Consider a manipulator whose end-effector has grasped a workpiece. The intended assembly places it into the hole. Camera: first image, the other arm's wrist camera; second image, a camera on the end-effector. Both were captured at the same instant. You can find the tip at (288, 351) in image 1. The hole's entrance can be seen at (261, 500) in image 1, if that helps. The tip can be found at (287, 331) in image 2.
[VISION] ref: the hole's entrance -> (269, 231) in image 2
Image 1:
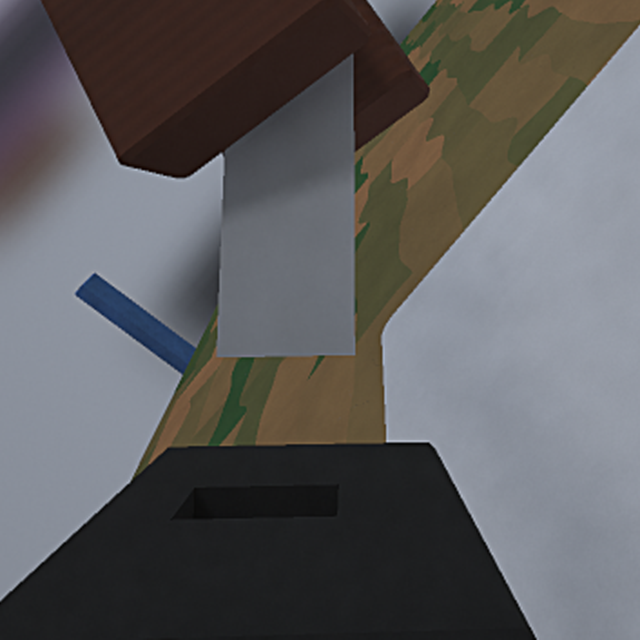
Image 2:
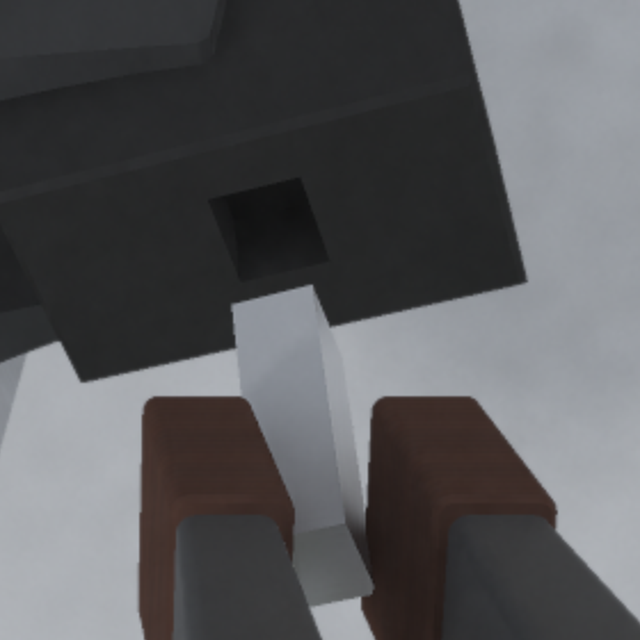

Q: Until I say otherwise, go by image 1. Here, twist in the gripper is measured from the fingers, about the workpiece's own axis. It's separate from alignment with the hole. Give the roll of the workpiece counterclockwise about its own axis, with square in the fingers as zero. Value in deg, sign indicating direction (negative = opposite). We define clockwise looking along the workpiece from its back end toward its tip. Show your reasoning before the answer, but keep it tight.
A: Across its tip, its midline runs from (222, 353) to (353, 350)
Square in the fingers, that would run from (230, 350) to (349, 353)
So it's rolled about 22° counterclockwise
=> 22
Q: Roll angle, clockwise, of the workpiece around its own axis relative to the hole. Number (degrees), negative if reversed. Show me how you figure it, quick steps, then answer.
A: Across its tip, its midline runs from (222, 353) to (353, 350)
Matched to the hole, that would run from (223, 353) to (353, 350)
So it's rolled about 2° counterclockwise
=> -2
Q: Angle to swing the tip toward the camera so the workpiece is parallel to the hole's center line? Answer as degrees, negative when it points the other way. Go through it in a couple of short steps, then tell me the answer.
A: Tip at (288, 351)
10 mm back along its center line: (290, 225)
If it were straight, that would be at (290, 225)
The difference has a component of 0.0 px toward the camera
At about 0.93 px/mm, that's 0.0 / 0.93 = 0.0 mm
Its back end leans asin(0.0 / 10) = 0° that way
=> 0
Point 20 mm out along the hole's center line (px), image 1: (268, 233)
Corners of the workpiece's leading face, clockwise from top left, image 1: (216, 357), (228, 349), (351, 347), (354, 355)
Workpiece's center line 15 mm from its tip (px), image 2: (304, 466)
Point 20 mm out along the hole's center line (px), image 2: (291, 401)
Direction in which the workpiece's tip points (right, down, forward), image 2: [0.01, -0.73, 0.68]
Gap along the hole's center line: 10.7 mm
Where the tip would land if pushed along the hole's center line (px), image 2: (276, 243)
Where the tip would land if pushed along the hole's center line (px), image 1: (285, 499)
